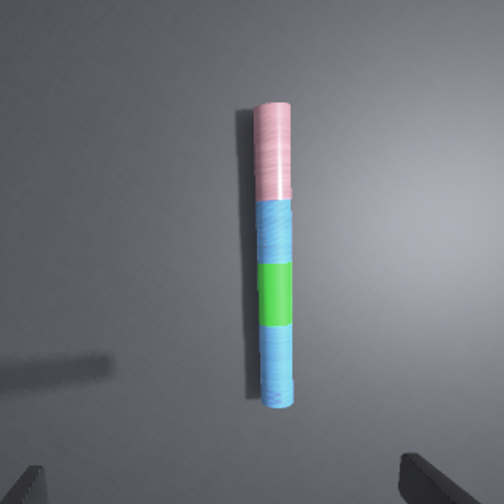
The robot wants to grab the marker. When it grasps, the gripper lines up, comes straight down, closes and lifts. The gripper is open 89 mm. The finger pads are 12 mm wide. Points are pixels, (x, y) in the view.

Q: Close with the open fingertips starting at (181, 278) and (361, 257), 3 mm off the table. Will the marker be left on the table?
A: No.
